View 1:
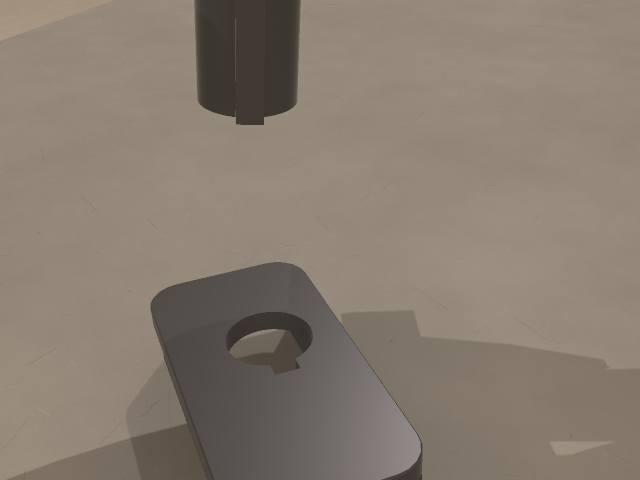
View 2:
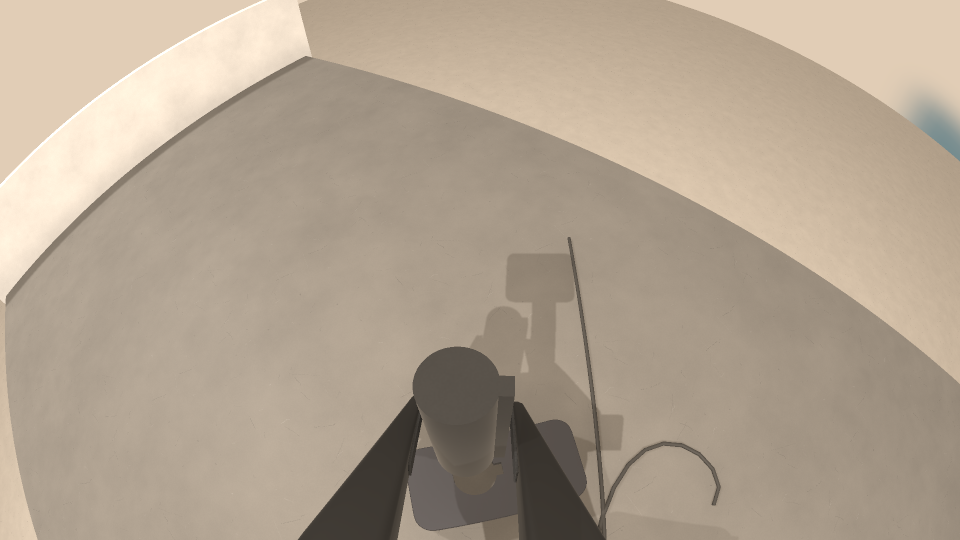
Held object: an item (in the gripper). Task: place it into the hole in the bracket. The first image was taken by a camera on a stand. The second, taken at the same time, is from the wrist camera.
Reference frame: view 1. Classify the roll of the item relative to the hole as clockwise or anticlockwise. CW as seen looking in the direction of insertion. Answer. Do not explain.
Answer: Clockwise

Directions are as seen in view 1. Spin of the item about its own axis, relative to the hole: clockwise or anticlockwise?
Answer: Clockwise

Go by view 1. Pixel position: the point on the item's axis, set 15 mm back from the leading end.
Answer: (247, 32)

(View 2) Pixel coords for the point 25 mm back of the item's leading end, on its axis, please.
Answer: (462, 427)

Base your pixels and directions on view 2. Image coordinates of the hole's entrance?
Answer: (474, 473)

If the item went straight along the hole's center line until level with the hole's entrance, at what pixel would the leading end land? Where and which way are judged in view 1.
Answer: (268, 336)

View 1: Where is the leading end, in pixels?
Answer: (247, 98)

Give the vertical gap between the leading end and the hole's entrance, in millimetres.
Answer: 67

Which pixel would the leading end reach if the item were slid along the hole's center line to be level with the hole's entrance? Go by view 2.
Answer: (473, 474)

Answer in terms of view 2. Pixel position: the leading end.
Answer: (465, 448)

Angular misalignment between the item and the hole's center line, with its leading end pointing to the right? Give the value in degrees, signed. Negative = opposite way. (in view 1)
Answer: -5

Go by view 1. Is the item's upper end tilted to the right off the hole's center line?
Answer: Yes

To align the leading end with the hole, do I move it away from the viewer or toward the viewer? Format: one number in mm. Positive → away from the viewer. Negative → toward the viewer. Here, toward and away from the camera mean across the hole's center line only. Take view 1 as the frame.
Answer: 0

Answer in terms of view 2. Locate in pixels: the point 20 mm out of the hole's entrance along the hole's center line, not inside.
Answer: (472, 468)

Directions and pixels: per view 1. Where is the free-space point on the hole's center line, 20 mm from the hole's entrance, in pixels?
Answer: (263, 274)

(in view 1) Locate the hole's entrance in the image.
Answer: (269, 337)
